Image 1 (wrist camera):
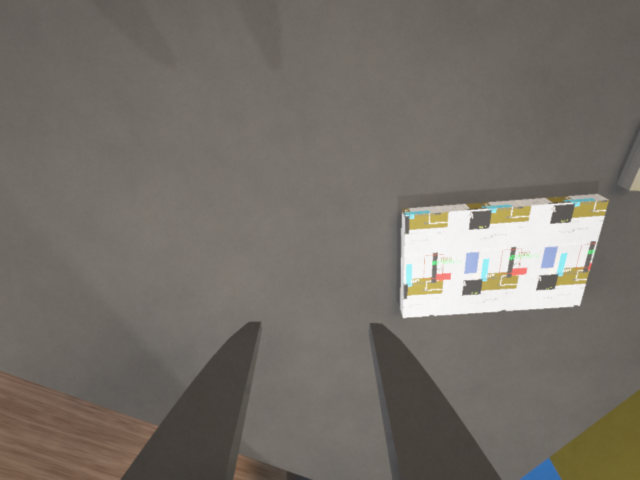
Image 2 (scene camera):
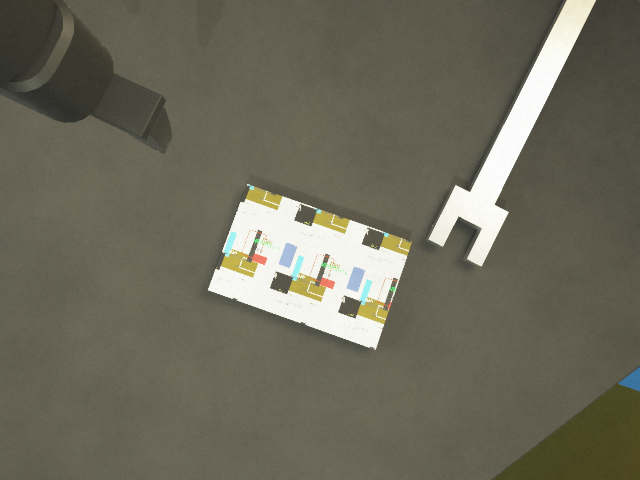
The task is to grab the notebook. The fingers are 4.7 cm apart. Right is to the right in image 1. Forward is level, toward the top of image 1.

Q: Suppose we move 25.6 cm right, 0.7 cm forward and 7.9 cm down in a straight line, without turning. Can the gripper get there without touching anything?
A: Yes
